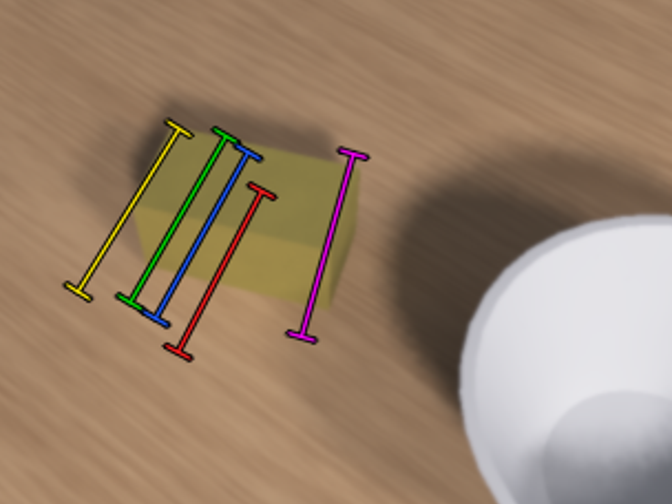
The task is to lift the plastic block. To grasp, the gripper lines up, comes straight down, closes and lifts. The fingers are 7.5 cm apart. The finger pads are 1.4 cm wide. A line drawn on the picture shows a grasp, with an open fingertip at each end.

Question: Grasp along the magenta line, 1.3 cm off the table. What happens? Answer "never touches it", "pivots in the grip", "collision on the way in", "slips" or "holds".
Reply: holds
